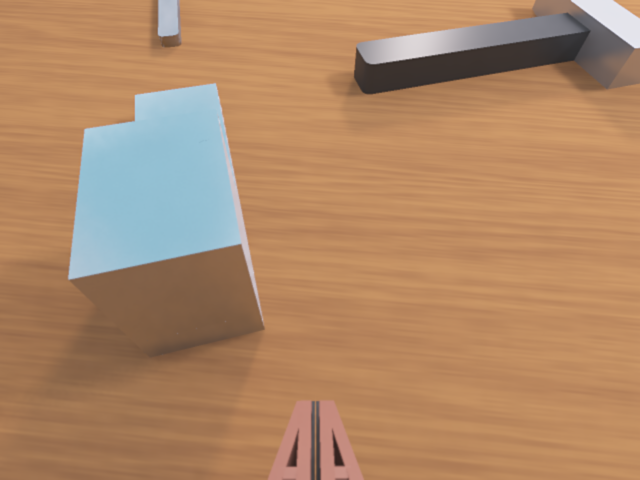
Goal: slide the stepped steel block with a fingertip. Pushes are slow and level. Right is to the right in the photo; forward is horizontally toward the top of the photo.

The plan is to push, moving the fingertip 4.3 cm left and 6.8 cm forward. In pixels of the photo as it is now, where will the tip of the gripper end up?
(185, 193)

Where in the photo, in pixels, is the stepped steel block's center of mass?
(183, 208)

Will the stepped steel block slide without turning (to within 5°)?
Yes.

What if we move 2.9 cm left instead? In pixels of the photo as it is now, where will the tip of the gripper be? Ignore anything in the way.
(189, 413)

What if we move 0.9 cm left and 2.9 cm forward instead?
(283, 301)

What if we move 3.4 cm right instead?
(459, 413)
